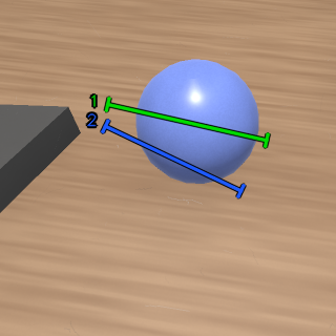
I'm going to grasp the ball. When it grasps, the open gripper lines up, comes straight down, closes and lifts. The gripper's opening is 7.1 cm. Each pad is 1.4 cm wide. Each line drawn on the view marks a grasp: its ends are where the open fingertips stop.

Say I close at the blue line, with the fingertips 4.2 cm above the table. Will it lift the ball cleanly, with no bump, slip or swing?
No
